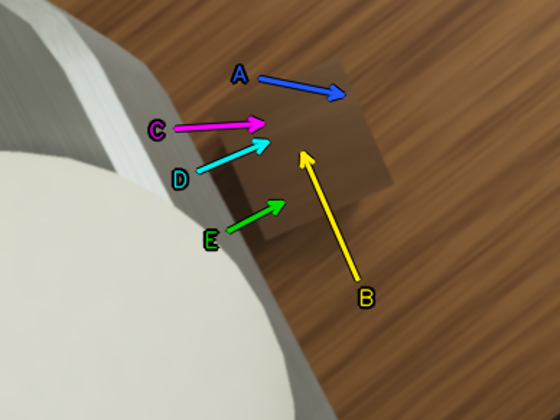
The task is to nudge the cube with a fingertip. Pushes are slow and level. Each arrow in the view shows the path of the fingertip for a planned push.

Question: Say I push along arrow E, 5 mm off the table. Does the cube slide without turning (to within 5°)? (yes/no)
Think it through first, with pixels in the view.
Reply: The push goes from [228, 230] to [282, 202].
In the view, it goes mostly right.
The center of mass is at [302, 149].
The push's line passes below the center of mass.
Pushing right, below the center of mass, turns it counterclockwise.
Answer: no
